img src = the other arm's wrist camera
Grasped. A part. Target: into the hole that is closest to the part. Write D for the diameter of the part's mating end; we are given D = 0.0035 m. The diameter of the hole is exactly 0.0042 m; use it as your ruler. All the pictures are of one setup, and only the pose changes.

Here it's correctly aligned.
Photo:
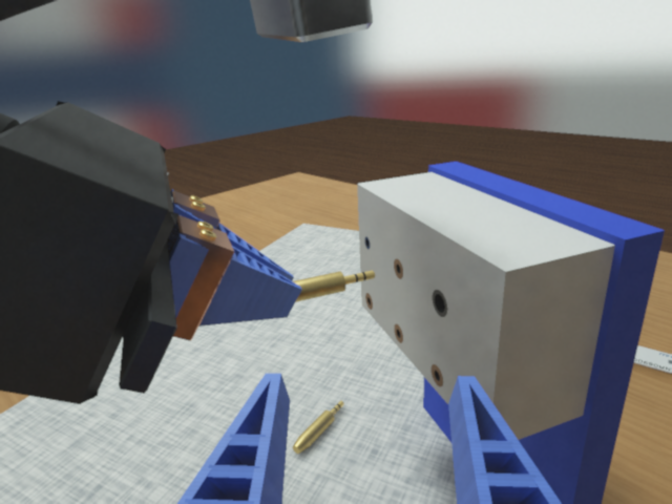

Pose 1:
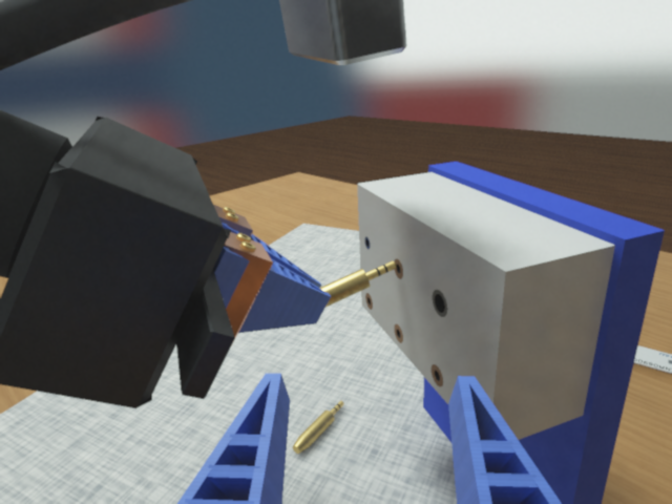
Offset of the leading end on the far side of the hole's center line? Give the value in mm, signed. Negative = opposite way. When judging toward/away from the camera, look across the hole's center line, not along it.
0
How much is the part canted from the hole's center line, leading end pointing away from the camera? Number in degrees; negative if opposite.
-7
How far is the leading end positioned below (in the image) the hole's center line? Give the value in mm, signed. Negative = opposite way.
-2

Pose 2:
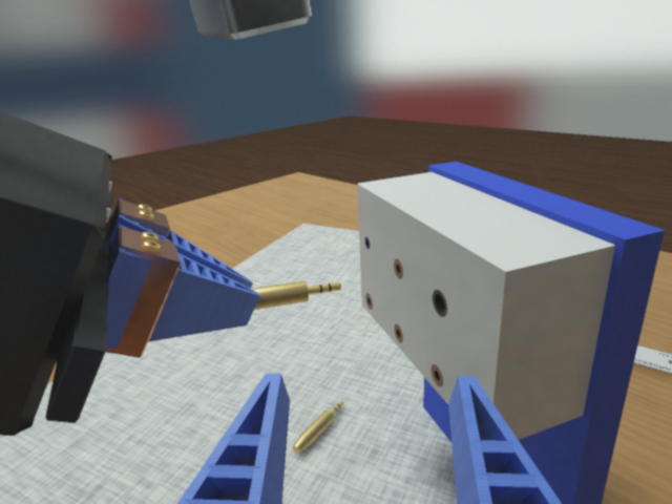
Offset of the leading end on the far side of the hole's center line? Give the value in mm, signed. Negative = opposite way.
-3
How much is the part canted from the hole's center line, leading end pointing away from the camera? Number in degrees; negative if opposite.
-2
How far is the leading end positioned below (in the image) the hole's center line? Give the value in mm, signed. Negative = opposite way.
+2

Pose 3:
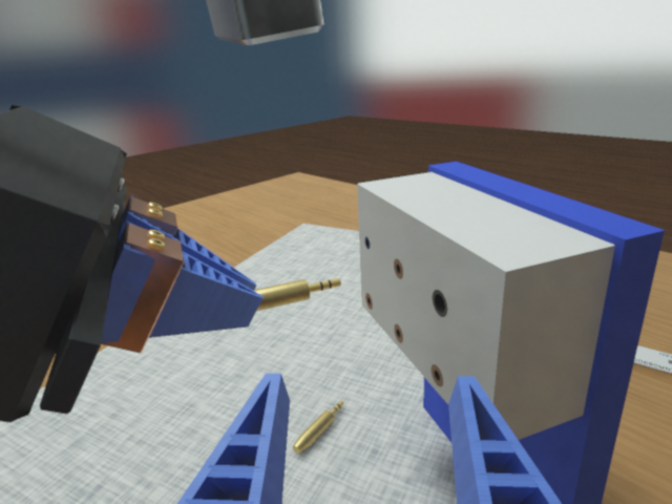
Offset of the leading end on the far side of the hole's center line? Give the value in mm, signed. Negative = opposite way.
0
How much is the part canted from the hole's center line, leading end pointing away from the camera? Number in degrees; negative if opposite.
0
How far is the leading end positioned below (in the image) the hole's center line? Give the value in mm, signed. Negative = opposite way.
0

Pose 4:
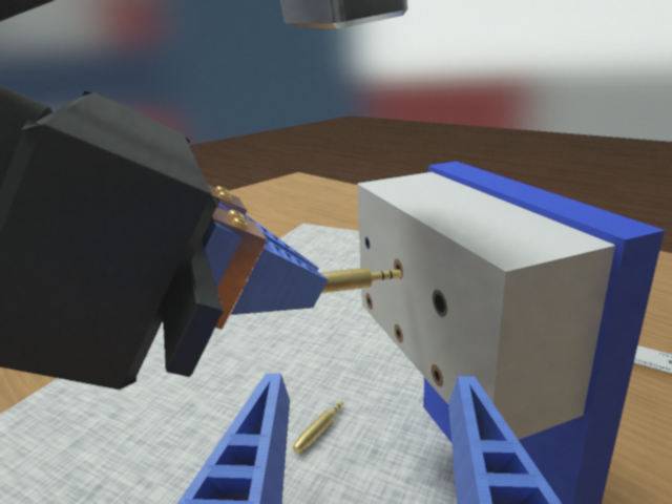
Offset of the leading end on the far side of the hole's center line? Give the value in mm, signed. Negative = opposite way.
-4
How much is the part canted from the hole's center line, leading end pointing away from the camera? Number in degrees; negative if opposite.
-1
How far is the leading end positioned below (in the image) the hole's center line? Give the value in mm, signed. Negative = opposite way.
+2

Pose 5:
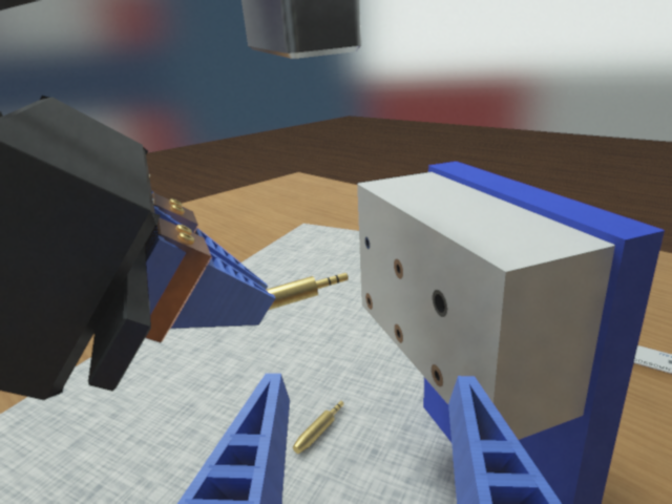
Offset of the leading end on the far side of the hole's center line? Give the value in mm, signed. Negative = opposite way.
+2
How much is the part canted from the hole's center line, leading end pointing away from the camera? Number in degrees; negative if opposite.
-4
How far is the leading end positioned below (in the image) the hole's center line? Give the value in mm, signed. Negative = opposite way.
-2

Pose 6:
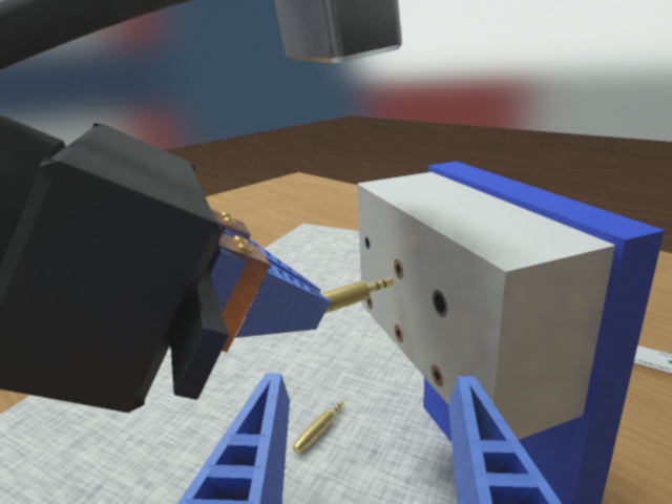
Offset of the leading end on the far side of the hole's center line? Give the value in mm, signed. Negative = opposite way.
+6
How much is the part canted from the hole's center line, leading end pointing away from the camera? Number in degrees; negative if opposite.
+7
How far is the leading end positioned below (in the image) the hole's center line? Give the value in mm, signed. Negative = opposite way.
+4
